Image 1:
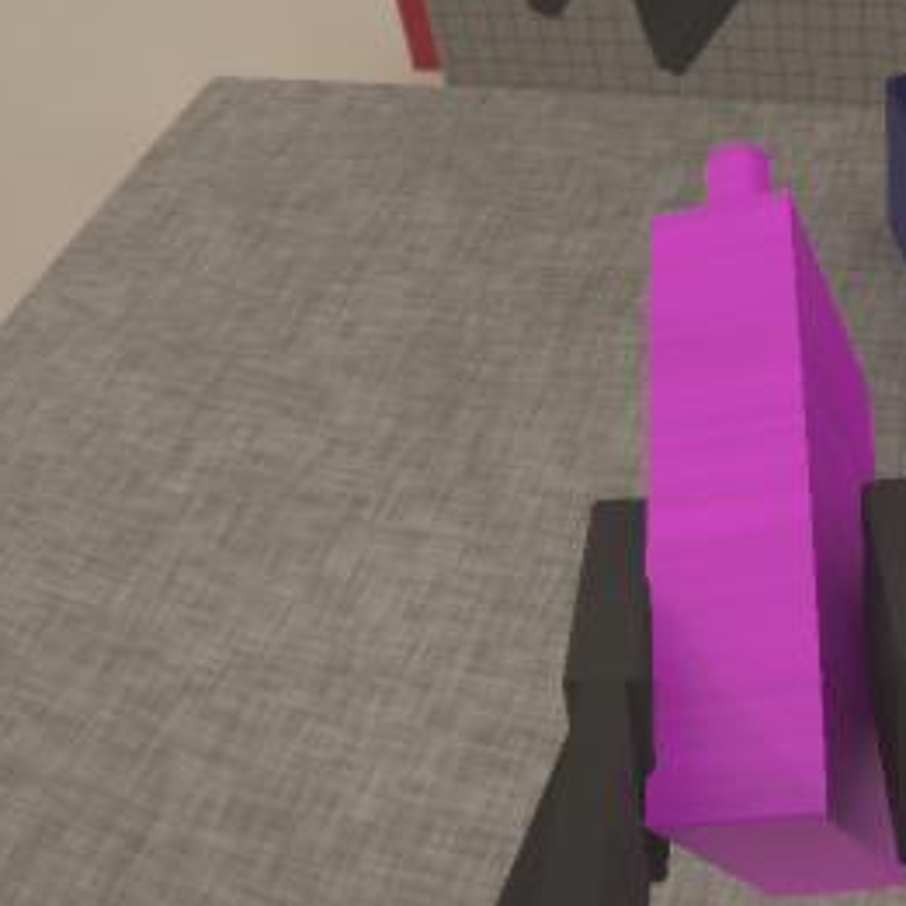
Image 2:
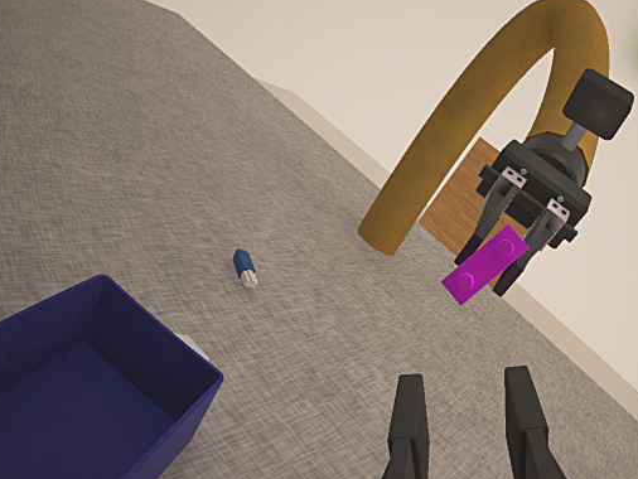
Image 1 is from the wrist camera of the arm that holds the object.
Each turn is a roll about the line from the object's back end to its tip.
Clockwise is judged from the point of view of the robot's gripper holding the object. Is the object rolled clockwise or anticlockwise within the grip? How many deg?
13° anticlockwise
